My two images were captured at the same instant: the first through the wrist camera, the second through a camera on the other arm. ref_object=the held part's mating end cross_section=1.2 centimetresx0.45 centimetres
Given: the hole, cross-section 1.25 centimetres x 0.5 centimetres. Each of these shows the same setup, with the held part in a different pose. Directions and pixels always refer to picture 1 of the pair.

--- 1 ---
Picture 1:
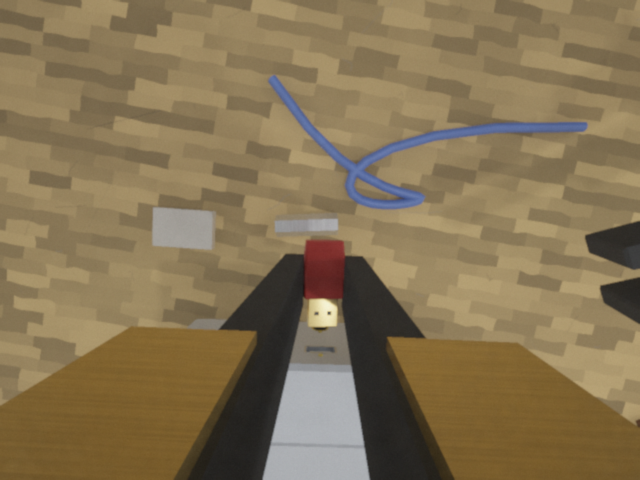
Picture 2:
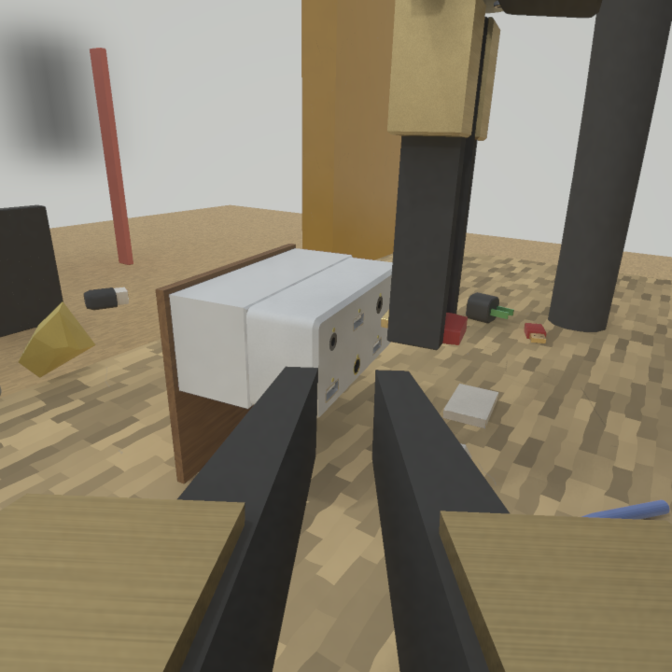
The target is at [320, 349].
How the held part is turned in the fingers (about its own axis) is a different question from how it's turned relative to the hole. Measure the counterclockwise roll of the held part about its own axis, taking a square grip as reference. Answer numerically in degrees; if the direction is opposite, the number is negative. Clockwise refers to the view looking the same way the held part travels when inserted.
9.1

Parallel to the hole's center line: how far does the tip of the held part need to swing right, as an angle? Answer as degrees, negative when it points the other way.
0.0

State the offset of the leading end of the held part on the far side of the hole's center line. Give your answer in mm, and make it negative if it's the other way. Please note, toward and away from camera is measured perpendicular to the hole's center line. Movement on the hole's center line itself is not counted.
-4.2

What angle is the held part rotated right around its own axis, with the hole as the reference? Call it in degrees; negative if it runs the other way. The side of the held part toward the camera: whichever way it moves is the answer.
7.6

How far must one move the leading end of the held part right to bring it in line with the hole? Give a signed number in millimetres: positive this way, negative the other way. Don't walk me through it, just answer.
-0.2

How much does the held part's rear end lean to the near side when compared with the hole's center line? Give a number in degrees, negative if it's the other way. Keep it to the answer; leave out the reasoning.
-0.6
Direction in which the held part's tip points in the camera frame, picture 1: [-0.03, 1.00, 0.09]

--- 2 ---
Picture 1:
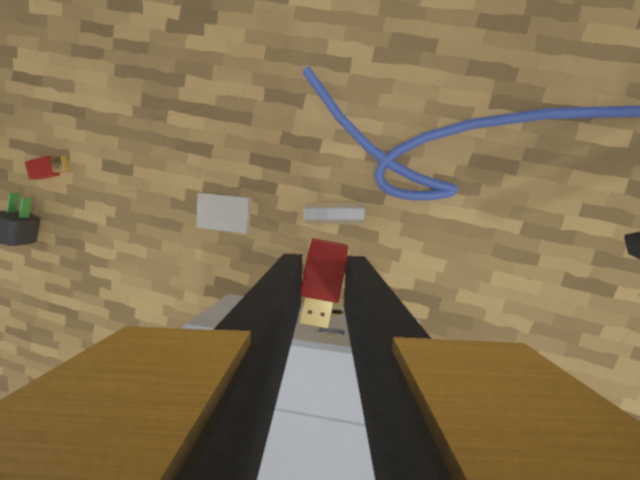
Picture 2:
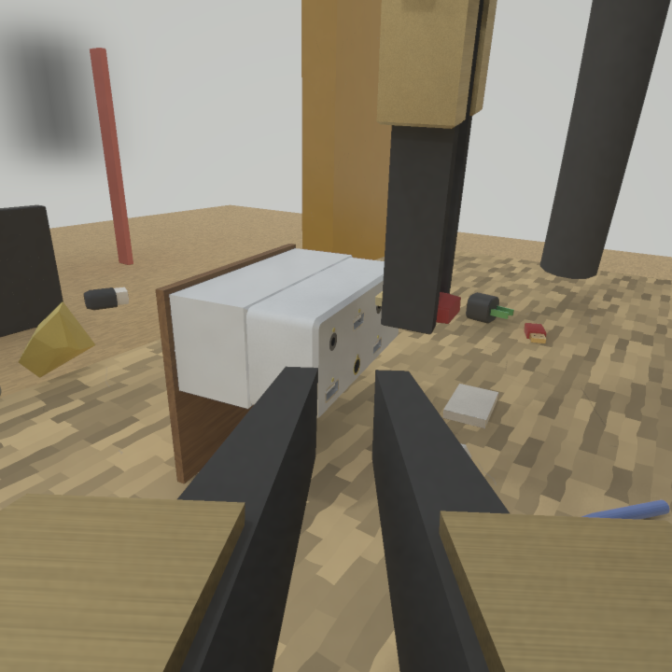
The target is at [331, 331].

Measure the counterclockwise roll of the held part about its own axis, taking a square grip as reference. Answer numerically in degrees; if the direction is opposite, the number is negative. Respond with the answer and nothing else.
-0.1

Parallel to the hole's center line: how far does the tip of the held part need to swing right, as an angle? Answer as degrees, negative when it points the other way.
7.3

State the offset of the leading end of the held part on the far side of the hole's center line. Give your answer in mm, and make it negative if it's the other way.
-10.9

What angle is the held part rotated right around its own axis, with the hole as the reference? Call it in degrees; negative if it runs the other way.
8.0

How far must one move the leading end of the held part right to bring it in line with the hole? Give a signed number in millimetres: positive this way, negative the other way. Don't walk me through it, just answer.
7.8

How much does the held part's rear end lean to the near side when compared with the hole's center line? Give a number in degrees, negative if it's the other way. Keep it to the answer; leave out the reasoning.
0.9
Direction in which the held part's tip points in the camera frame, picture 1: [-0.18, 0.97, 0.16]

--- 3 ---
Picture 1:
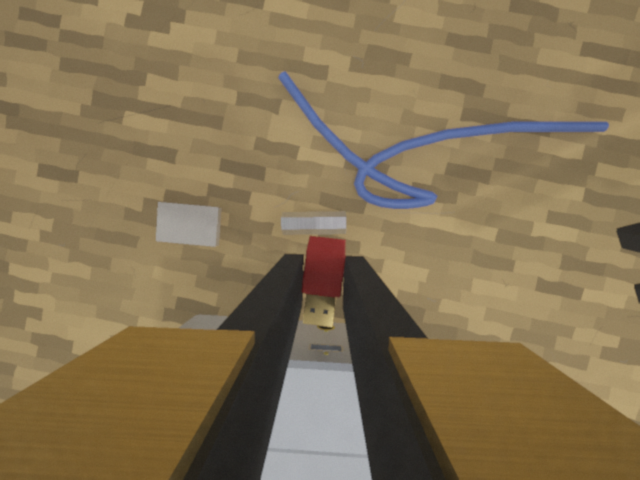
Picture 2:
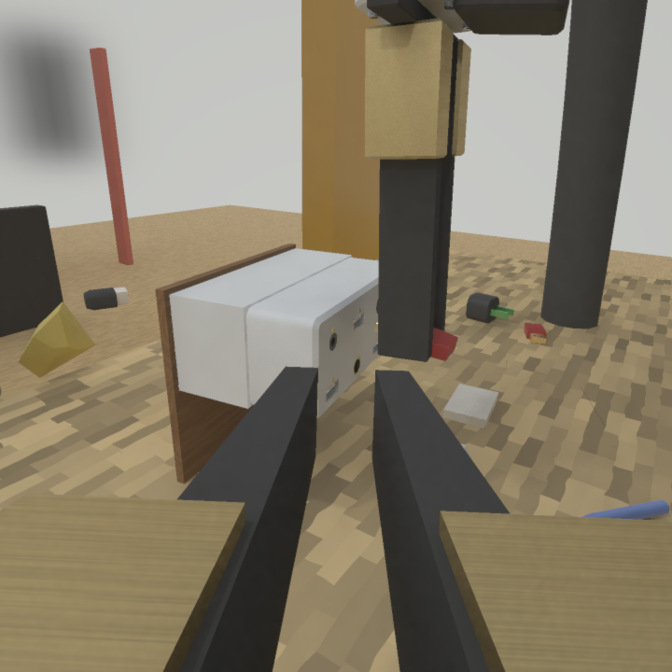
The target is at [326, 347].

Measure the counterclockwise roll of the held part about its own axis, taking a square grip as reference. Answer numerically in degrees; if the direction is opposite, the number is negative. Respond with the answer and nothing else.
0.5

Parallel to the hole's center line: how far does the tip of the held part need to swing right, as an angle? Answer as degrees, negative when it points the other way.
3.5

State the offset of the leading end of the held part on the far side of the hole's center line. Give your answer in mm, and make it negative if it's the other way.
0.7

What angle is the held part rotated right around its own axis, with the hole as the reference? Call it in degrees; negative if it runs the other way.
0.0

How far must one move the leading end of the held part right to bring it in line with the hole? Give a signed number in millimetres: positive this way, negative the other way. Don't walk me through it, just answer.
3.9

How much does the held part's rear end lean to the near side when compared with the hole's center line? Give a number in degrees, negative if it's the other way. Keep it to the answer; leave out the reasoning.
-8.7
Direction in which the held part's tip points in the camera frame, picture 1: [-0.12, 0.99, -0.10]
